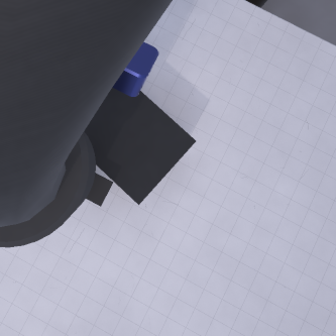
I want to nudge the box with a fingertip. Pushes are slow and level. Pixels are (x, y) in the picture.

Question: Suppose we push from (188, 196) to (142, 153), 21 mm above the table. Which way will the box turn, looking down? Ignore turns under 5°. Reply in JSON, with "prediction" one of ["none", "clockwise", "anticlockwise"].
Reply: {"prediction": "none"}
